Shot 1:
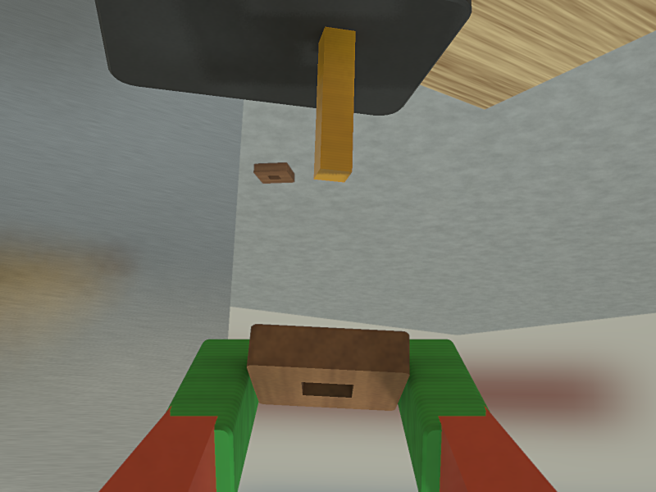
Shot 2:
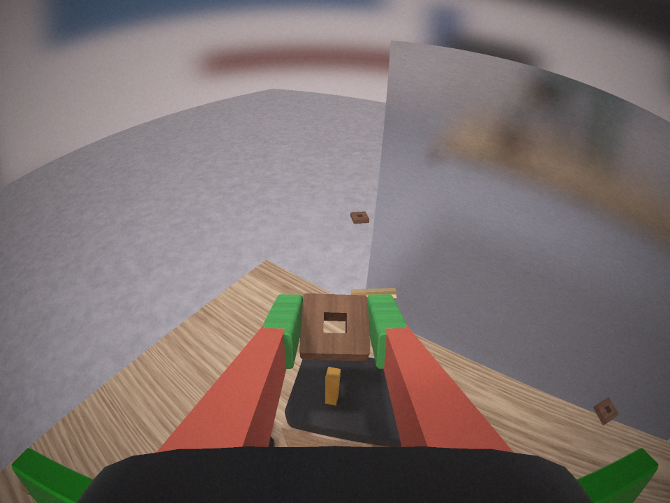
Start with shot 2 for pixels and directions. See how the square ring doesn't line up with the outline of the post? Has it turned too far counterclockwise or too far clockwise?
counterclockwise

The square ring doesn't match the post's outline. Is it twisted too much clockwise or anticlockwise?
anticlockwise

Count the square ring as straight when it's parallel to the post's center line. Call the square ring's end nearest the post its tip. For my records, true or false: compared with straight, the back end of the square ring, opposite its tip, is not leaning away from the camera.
True

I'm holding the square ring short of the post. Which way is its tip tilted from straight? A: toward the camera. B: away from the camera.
B

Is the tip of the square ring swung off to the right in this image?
No.
